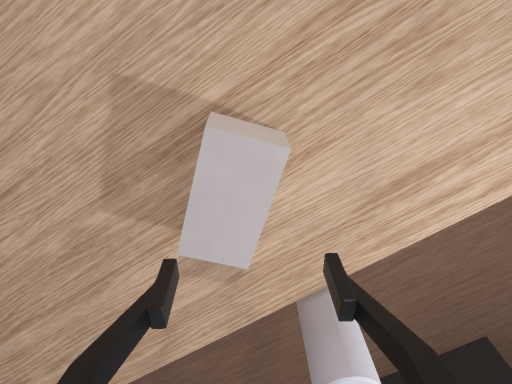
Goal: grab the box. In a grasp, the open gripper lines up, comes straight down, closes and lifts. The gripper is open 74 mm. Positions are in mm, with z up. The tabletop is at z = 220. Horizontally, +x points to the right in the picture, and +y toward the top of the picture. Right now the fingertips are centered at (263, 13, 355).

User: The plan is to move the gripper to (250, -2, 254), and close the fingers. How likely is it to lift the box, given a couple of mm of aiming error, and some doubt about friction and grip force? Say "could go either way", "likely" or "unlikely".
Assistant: could go either way

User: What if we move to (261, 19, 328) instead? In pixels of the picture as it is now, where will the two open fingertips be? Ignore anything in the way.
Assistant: (182, 227) and (311, 223)

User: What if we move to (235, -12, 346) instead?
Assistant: (135, 292) and (266, 287)
